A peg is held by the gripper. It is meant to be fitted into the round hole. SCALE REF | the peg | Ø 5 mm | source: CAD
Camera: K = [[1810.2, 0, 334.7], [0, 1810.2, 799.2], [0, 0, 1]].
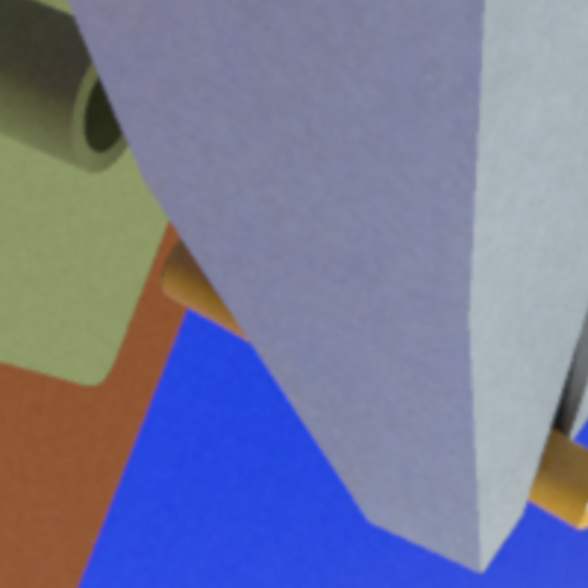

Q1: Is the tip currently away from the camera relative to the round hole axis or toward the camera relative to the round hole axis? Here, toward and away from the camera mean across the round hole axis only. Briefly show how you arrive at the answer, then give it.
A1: Tip at [176, 259], round hole at [110, 106]
Gap along the axis ≈ 6.8 mm
Pushed straight in, it lands at [96, 224]
Its miss has a component of 26.1 px away from the camera
Scale that way ≈ 7.15 px/mm
Offset = 26.1 / 7.15 = 3.7 mm
Answer: Away

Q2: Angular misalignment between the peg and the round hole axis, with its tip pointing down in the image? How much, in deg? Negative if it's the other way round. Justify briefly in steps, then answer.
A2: Tip at [176, 259]
30 mm back along its center line: [546, 468]
If it were straight, that would be at [558, 425]
The difference has a component of 46.6 px down in the image
At about 15.27 px/mm, that's 46.6 / 15.27 = 3.1 mm
Its back end leans asin(3.1 / 30) = 6° that way, so its tip points up in the image
Answer: -6

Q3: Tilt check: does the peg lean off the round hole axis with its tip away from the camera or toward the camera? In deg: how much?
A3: Toward, 6 degrees

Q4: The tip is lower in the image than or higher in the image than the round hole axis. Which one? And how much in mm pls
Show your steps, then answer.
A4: Tip at [176, 259], round hole at [110, 106]
Gap along the axis ≈ 6.8 mm
Pushed straight in, it lands at [96, 224]
Its miss has a component of 114.4 px down in the image
Scale that way ≈ 14.91 px/mm
Offset = 114.4 / 14.91 = 7.7 mm
Answer: Lower, 7.7 mm
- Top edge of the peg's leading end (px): [189, 232]
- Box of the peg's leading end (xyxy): [160, 232, 192, 286]
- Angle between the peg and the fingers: 99 degrees
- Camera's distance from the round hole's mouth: 13.3 cm
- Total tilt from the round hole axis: 9 degrees
